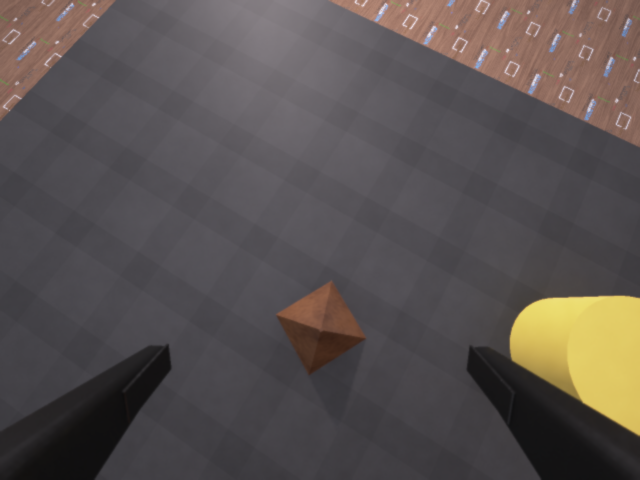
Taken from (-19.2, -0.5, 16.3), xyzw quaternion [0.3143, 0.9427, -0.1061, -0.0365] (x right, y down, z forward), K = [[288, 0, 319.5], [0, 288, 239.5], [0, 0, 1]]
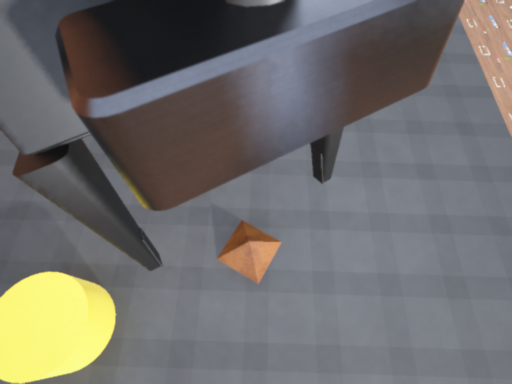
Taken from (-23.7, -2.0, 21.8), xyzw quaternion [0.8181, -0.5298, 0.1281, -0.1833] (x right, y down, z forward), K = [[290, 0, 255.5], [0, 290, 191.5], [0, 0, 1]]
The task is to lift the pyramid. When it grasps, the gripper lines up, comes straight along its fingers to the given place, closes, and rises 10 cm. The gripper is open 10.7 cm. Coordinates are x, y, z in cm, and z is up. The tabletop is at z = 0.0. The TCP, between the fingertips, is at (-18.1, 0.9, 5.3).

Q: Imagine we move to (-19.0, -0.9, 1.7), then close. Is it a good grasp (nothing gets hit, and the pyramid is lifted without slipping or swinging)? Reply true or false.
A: false

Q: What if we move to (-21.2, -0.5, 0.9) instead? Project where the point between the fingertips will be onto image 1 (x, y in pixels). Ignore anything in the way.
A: (349, 283)

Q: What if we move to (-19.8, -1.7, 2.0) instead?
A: (315, 279)

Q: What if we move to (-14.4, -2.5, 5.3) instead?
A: (181, 342)
